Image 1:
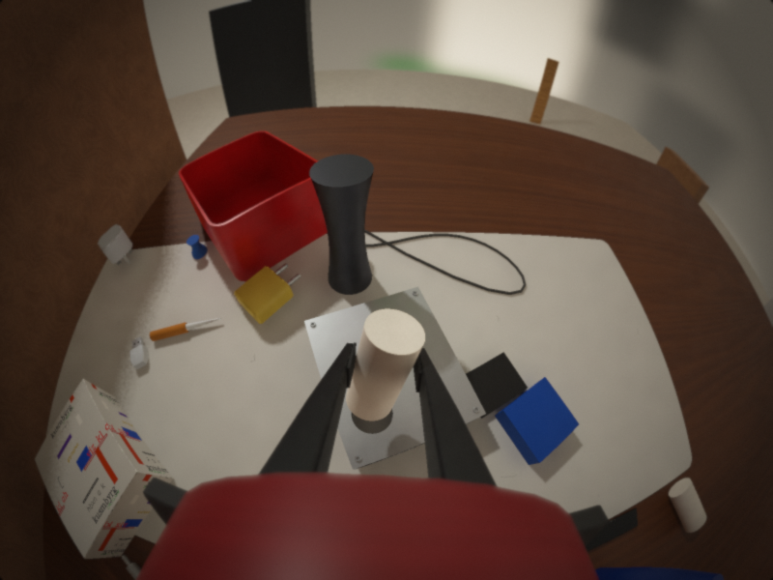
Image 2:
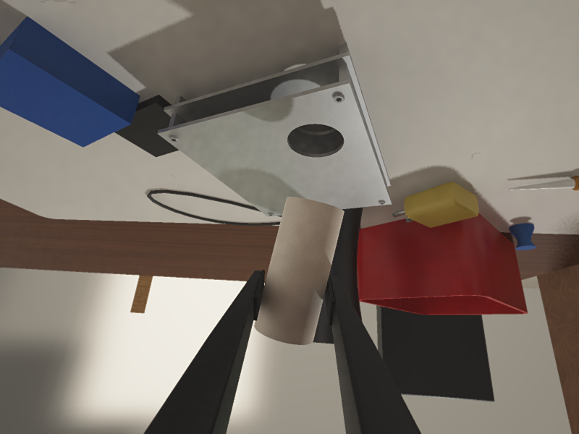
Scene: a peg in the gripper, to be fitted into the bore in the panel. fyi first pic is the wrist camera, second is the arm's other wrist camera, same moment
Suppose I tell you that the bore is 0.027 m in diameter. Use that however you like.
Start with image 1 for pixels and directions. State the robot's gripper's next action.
Swing the peg's tail end 11° left and 16° down in the image, pivoting on its tip. Move the peg 1.3 mm right and 0.8 mm down in the image. Then slide it straight in.

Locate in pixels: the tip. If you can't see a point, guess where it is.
(369, 400)

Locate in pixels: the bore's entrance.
(372, 413)

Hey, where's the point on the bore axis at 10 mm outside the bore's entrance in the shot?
(372, 410)

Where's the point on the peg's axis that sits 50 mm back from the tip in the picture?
(391, 340)

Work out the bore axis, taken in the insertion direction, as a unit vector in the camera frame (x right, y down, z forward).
[-0.04, 0.58, 0.81]

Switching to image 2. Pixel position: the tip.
(315, 204)

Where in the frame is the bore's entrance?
(315, 142)

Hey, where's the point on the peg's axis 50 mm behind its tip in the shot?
(287, 317)

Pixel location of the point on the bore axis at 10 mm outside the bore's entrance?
(314, 160)

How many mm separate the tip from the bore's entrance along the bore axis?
32.4 mm

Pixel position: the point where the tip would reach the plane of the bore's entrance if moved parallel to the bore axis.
(318, 143)

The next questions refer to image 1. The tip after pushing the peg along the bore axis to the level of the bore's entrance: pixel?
(370, 412)

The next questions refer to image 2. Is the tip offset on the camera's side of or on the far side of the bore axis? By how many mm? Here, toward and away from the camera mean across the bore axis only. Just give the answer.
Far side, 0.8 mm

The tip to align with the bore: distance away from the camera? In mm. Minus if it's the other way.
-0.8
